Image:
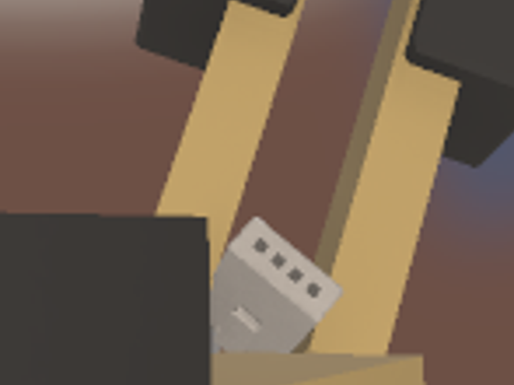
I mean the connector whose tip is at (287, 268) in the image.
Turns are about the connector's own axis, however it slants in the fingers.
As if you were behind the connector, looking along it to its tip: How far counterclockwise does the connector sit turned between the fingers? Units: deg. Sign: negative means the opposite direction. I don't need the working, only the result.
+22

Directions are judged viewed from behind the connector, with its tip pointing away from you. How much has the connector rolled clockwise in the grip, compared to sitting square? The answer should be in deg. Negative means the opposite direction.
-22
